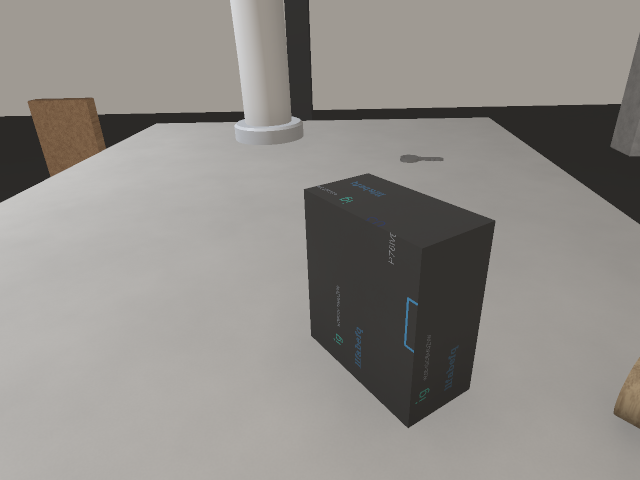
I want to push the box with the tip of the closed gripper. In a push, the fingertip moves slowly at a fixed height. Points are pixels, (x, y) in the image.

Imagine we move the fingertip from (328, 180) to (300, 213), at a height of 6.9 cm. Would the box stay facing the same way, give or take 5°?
No.
